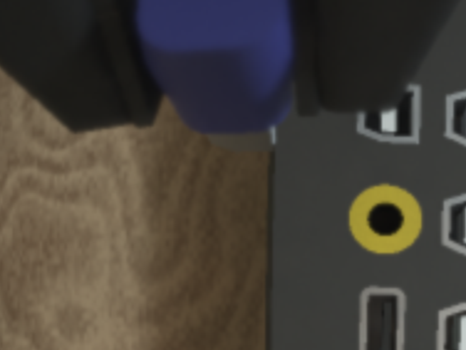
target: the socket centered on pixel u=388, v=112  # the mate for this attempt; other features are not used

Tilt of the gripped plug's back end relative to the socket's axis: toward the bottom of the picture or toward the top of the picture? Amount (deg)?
0°
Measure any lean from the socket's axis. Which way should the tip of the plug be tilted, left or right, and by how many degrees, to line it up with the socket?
Right, 6 degrees
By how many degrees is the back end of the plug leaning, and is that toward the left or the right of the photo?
6°, toward the right.
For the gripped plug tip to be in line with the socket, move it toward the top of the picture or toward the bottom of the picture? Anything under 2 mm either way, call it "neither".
up
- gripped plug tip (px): (243, 121)
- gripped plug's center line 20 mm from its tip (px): (228, 62)
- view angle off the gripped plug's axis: 17°
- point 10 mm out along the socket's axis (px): (390, 95)
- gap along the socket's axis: 36.1 mm
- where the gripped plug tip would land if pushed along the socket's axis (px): (282, 177)
